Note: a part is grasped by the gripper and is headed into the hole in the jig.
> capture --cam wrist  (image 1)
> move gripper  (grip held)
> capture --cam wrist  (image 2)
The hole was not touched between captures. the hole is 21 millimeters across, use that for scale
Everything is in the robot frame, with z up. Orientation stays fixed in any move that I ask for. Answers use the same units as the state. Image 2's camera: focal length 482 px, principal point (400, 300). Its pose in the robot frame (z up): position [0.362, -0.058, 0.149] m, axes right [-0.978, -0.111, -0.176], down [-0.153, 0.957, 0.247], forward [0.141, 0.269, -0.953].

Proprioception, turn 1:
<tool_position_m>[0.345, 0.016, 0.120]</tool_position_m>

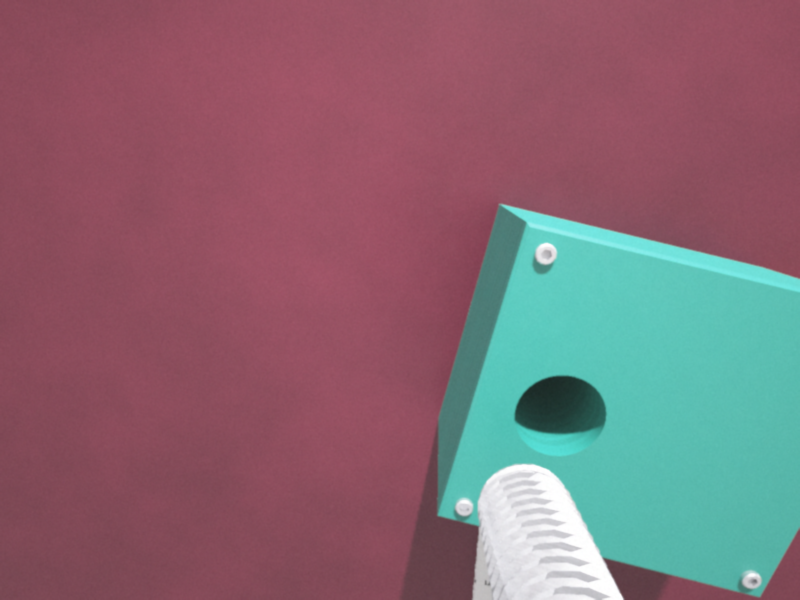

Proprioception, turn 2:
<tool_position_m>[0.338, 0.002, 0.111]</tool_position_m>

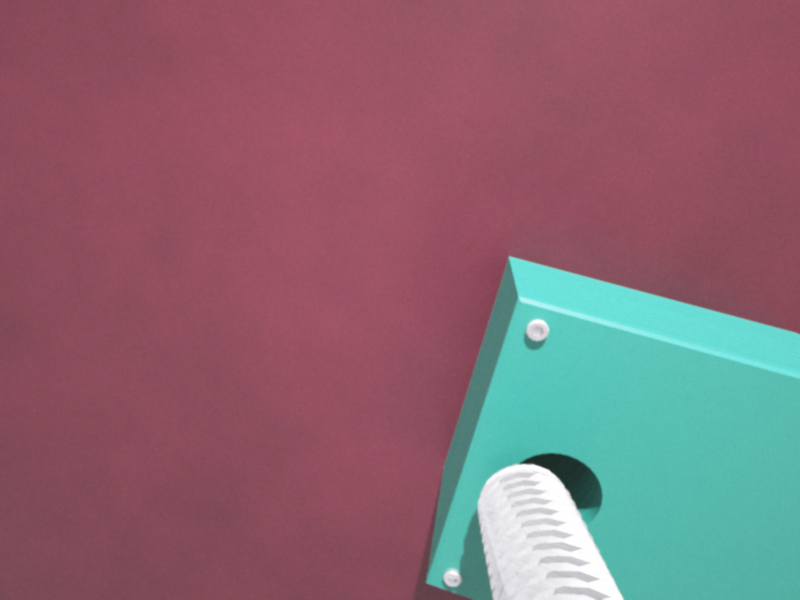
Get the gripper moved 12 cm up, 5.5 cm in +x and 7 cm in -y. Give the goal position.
[0.393, -0.068, 0.231]
